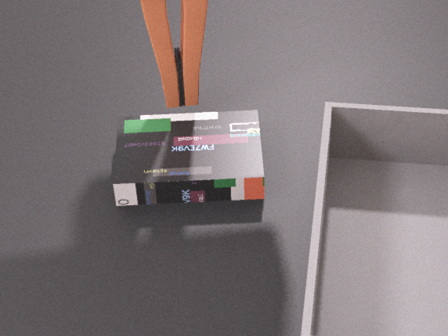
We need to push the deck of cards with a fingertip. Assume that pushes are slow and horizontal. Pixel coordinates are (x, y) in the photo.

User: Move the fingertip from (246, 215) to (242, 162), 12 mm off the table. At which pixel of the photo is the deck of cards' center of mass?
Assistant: (189, 156)

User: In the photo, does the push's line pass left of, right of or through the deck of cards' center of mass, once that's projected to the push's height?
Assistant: Right of it

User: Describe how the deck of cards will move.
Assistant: It slides, and turns counterclockwise by about 25° (seen from above).
